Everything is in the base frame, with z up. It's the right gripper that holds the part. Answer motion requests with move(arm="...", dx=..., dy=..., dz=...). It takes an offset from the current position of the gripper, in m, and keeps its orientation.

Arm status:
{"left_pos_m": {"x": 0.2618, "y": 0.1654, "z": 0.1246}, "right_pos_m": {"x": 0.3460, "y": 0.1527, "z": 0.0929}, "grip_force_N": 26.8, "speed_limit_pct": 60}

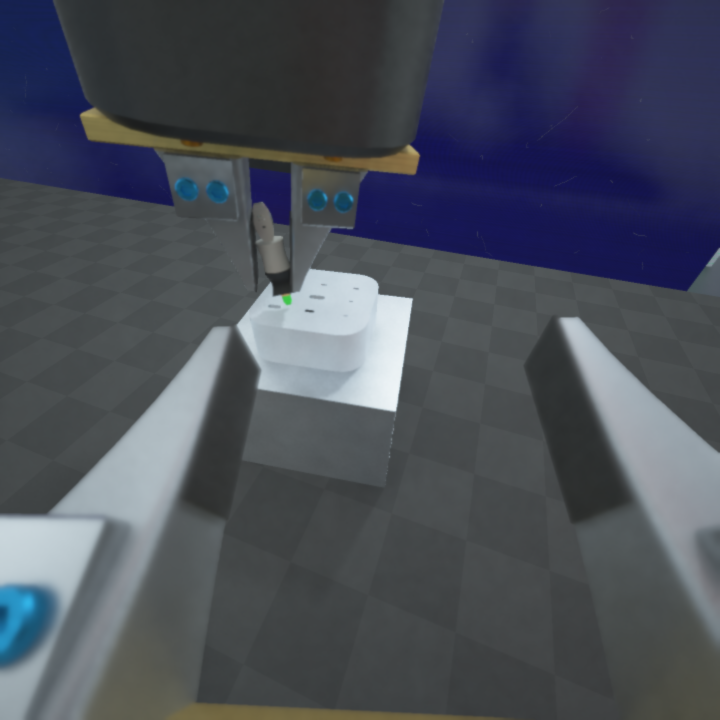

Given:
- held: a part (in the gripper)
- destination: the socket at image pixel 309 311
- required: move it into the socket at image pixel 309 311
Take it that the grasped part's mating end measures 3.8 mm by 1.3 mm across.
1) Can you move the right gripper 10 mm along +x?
move(arm="right", dx=0.0100, dy=0.0000, dz=0.0000)
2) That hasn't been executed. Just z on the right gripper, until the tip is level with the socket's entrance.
move(arm="right", dx=0.0000, dy=0.0000, dz=-0.0014)
